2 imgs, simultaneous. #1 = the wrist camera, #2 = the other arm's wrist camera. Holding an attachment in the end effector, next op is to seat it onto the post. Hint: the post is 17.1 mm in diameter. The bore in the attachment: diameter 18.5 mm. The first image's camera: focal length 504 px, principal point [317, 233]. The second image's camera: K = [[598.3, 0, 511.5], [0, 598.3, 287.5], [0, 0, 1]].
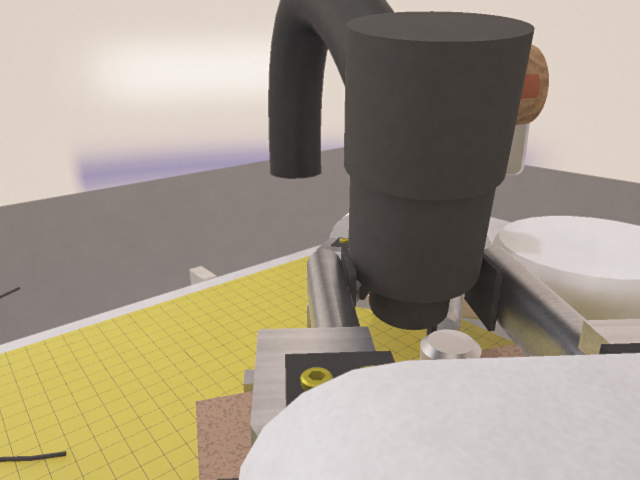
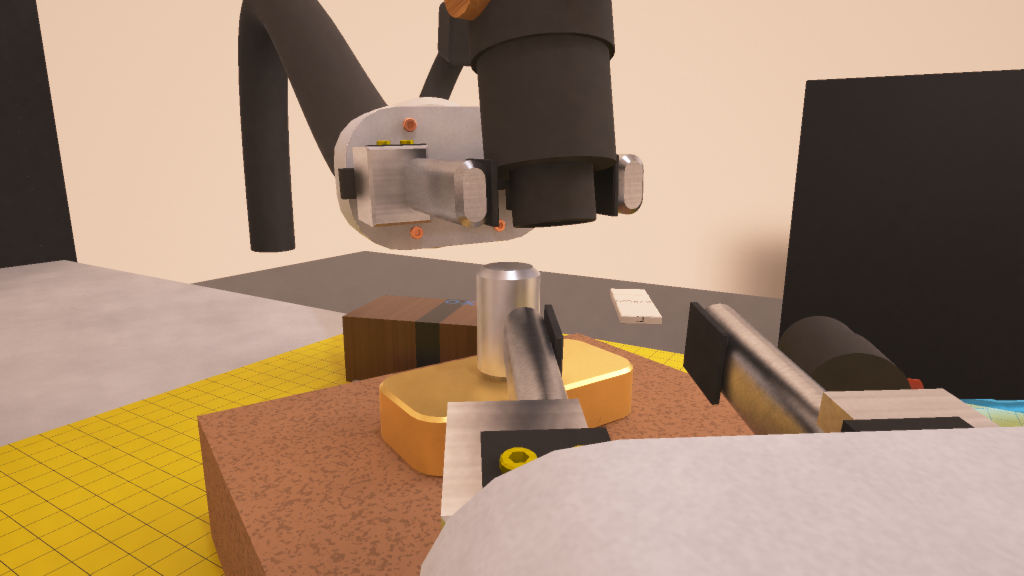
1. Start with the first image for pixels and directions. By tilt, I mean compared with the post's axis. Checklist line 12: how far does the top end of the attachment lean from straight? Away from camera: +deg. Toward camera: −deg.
-11.1°

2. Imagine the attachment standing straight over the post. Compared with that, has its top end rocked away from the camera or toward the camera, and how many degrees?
Toward the camera, 11.1 degrees.

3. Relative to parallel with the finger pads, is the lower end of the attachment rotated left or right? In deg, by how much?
2.0° right

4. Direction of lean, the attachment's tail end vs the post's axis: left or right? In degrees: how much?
3.3° right

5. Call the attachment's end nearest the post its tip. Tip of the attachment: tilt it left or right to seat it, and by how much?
Right by 3.3°
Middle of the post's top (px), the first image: [451, 341]
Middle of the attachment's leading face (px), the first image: [408, 304]
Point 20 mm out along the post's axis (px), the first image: [455, 277]
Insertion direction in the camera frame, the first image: [0.03, 0.94, 0.34]
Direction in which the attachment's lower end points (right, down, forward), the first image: [0.01, 0.86, 0.52]
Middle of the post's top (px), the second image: [508, 266]
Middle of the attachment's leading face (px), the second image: [554, 224]
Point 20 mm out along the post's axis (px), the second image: [508, 190]
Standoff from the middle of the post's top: 11 mm
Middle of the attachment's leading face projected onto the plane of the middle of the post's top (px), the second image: [553, 264]
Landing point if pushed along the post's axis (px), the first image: [406, 338]
